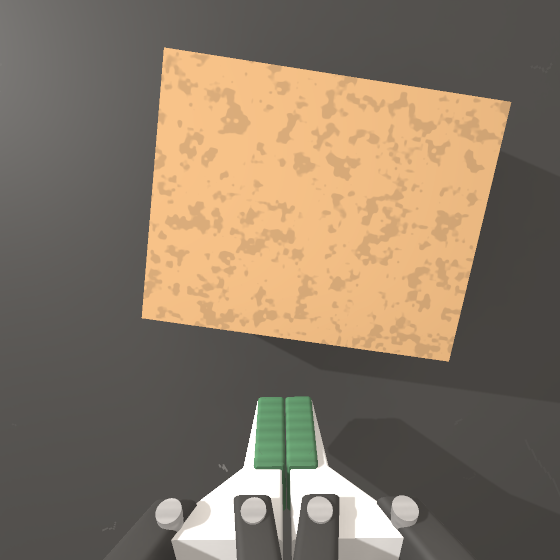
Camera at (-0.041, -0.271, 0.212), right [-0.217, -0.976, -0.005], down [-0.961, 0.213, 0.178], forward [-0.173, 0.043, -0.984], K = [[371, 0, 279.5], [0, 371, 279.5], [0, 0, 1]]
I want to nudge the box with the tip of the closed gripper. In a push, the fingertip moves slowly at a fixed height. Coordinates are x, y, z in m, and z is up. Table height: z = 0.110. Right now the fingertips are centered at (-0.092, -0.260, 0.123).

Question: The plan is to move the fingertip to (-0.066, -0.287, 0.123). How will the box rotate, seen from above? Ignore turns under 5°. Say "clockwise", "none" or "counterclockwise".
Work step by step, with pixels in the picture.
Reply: The push goes from (285, 419) to (368, 301).
In the picture, it goes mostly up.
The center of mass is at (311, 215).
The push's line passes right of the center of mass.
Pushing up, right of the center of mass, turns it counterclockwise.
Answer: counterclockwise
